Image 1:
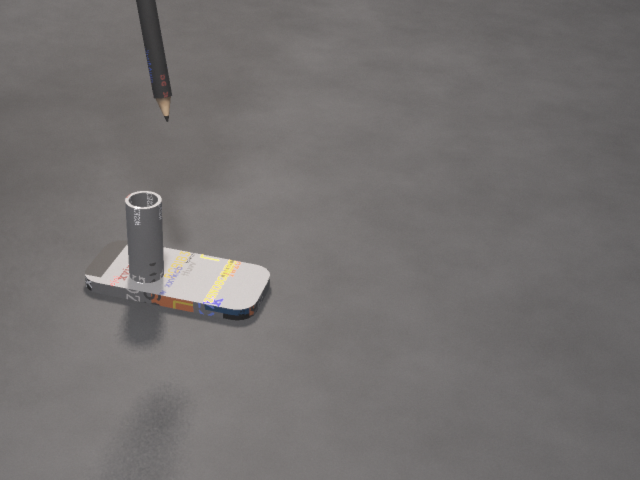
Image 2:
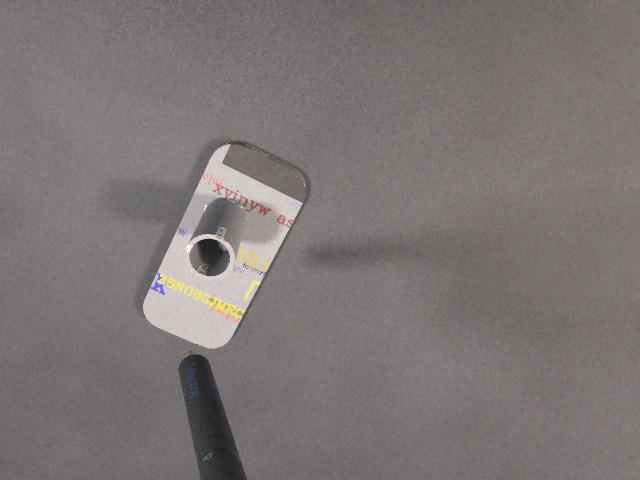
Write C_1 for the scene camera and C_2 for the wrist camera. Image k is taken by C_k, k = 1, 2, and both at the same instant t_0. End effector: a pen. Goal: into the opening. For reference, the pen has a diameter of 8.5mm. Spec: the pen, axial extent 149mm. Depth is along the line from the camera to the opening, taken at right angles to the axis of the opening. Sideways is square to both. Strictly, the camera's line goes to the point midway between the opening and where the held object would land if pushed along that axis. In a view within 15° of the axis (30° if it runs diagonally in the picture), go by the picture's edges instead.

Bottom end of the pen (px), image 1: [167, 121]
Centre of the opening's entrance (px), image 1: [143, 199]
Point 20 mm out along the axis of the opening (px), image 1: [141, 162]
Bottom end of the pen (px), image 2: [190, 352]
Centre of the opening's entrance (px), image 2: [209, 257]
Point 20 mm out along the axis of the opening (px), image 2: [200, 282]
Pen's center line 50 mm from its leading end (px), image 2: [214, 444]
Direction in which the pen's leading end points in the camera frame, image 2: [-0.30, -0.23, 0.93]
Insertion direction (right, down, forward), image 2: [-0.02, -0.36, 0.93]
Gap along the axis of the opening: 40.6 mm
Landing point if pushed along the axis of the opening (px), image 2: [210, 290]
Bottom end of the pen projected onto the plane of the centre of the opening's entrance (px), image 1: [169, 198]
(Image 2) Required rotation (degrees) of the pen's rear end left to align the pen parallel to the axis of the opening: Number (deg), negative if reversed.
13
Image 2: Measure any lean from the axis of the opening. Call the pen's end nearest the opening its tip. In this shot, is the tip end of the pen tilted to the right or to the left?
It's tilted to the left.
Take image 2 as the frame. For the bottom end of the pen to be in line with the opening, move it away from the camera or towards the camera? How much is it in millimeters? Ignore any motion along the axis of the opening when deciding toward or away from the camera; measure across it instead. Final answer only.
Towards, 11.7 mm
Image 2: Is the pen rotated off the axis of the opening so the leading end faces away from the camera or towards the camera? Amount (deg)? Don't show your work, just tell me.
Away, 13°
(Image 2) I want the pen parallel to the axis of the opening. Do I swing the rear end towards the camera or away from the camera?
Away
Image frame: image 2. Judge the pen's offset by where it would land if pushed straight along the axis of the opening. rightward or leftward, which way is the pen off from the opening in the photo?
rightward
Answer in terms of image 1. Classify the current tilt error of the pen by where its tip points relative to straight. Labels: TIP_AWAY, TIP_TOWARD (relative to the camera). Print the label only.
TIP_TOWARD
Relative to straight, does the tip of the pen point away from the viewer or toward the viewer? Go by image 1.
toward
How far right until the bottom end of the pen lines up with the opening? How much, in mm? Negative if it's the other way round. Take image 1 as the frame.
-12.5
